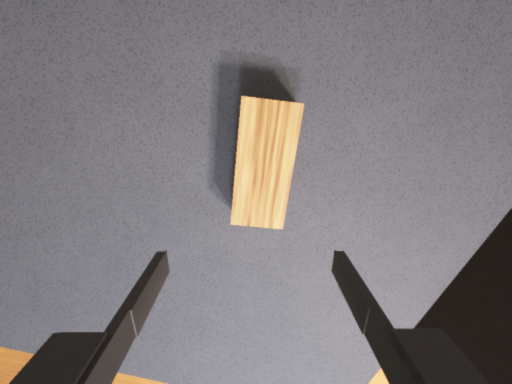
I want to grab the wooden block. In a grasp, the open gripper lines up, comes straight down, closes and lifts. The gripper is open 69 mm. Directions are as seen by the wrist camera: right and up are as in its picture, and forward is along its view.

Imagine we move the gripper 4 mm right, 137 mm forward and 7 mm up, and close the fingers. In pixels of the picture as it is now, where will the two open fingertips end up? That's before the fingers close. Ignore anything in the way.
(223, 214) and (292, 214)

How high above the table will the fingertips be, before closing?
14 mm

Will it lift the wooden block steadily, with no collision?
Yes
